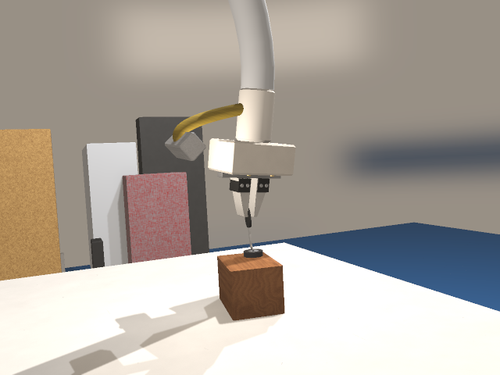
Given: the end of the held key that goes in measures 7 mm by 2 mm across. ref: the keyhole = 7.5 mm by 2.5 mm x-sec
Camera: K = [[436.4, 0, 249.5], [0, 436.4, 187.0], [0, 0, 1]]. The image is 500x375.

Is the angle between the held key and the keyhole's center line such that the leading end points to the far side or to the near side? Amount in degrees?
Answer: Unclear from this view: probably between 13 deg to the near side and 24 deg to the far side. I'd look again from closer, or from another side.
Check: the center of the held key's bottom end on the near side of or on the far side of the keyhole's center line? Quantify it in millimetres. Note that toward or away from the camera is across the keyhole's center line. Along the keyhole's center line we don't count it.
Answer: Hard to tell from this view: somewhere between 2.0 mm to the near side and 24.0 mm to the far side. A closer look or another angle would help.
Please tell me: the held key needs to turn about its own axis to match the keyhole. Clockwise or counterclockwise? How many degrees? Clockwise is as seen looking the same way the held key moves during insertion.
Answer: Can't tell exactly from this view: somewhere between 59 deg clockwise and 23 deg counterclockwise. A closer look or another angle would help.
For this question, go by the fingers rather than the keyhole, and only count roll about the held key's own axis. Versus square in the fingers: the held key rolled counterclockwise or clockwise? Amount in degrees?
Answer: Can't tell exactly from this view: probably between 85 deg clockwise and 3 deg clockwise. I'd look again from closer, or from another side.
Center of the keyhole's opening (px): (253, 250)
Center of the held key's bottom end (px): (251, 249)
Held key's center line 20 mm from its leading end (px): (249, 233)
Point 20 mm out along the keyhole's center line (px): (252, 234)
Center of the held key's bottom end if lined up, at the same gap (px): (253, 250)
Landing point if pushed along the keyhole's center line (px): (251, 249)
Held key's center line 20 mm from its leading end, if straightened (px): (250, 233)
